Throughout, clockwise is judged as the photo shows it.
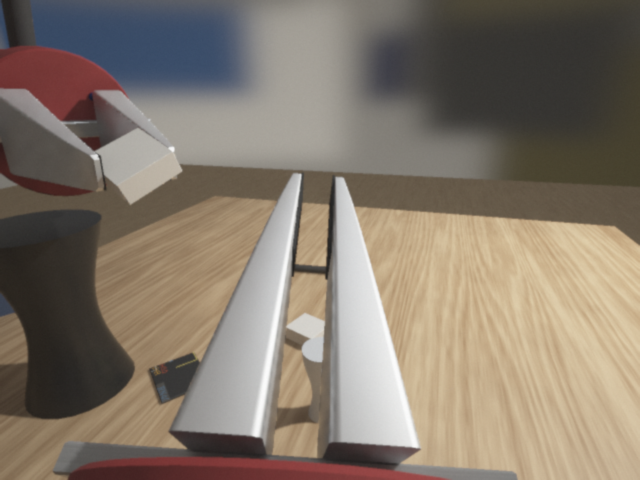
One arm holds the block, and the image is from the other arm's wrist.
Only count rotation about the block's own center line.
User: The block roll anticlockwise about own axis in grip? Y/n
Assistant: Yes

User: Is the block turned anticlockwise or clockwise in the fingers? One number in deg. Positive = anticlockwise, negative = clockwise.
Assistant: 25

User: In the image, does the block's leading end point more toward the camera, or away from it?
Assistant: Toward
